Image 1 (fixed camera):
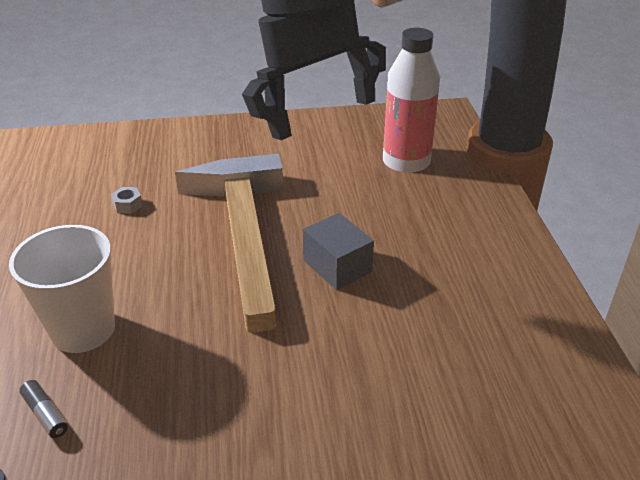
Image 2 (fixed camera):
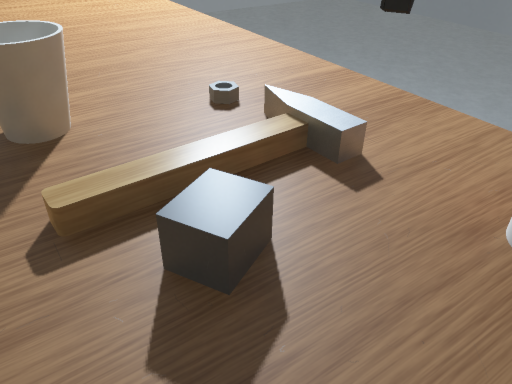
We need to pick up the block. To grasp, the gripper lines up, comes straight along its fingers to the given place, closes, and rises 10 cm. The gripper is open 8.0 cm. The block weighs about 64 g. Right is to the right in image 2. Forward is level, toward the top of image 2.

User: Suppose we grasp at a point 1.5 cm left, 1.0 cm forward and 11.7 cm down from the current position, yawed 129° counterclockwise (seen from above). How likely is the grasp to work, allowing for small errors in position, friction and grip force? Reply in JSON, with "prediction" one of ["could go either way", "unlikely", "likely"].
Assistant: {"prediction": "unlikely"}
